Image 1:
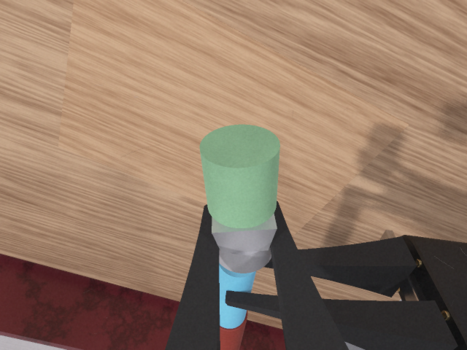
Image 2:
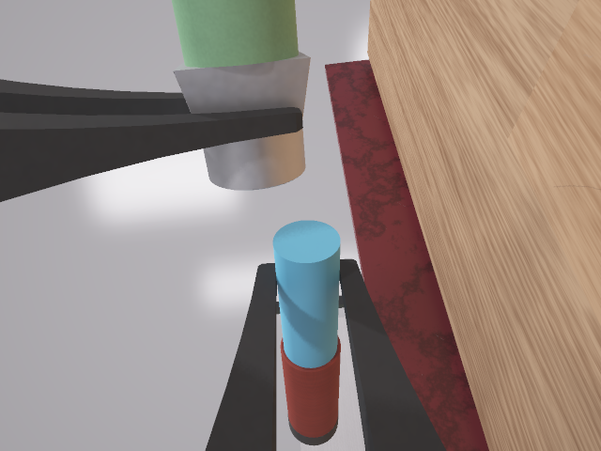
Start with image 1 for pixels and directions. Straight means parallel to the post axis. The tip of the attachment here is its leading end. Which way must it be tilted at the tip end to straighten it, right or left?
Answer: left
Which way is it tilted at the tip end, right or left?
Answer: right
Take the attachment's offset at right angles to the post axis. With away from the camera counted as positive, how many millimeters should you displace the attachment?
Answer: 13.5 mm
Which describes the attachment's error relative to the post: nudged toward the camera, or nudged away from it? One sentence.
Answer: It's nudged toward the camera.
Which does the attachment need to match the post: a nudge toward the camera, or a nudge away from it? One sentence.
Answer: It needs a nudge away from the camera.
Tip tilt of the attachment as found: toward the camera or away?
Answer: As found, the tip is tilted 2.5° away from the camera.
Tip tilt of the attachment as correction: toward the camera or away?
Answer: As correction, the tip should be tilted 2.5° toward the camera.
